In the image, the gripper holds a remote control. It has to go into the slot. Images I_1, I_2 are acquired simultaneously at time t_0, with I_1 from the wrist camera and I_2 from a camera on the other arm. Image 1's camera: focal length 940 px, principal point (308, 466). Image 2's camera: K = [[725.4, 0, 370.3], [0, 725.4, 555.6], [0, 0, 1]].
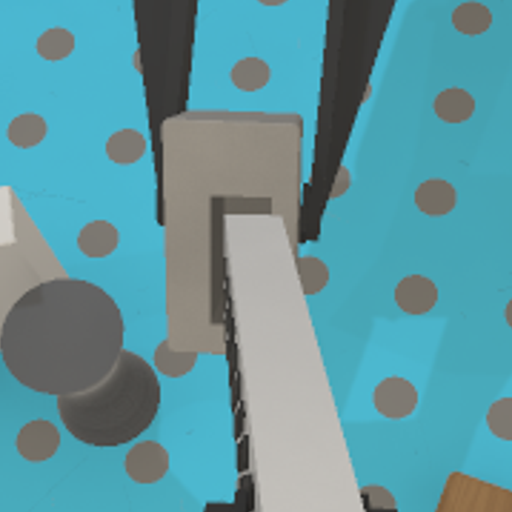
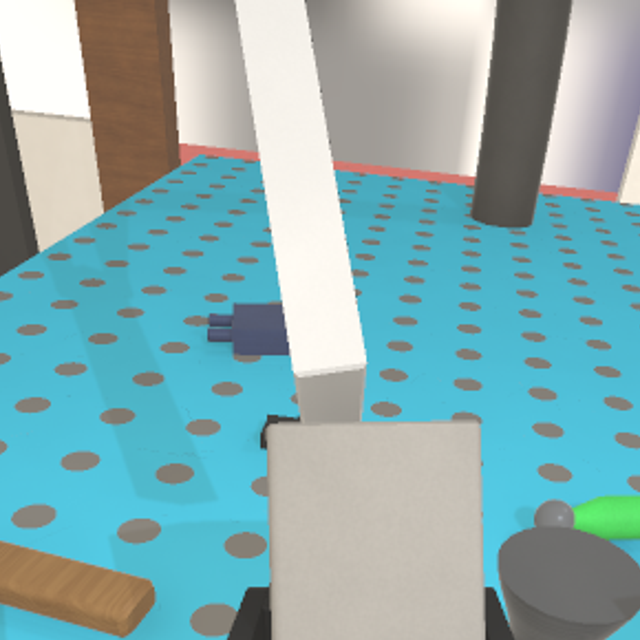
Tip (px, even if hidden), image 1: (252, 275)
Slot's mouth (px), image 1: (240, 262)
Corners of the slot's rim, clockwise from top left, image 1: (209, 195), (272, 197), (269, 326), (210, 324)
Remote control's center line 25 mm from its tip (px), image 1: (258, 314)
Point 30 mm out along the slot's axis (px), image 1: (231, 287)
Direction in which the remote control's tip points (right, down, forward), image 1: [-0.11, -0.54, 0.83]
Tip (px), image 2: (331, 402)
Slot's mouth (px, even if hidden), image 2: (351, 451)
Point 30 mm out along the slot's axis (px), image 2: (347, 311)
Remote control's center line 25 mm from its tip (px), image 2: (314, 294)
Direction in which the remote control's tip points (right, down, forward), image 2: [0.16, 0.98, -0.14]
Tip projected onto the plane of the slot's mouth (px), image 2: (333, 452)
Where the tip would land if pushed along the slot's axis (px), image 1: (254, 267)
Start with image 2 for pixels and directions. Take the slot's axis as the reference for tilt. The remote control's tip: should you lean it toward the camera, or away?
away
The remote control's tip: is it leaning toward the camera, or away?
toward
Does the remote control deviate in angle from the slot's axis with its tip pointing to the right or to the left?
Right
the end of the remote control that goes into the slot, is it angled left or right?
right
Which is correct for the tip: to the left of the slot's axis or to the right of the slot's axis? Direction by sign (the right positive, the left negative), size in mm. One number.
-3.9
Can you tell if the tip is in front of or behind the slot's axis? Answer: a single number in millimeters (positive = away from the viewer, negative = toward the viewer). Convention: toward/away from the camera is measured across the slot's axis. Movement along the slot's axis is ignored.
1.0
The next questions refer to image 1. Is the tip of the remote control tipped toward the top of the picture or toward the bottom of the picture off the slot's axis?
Up
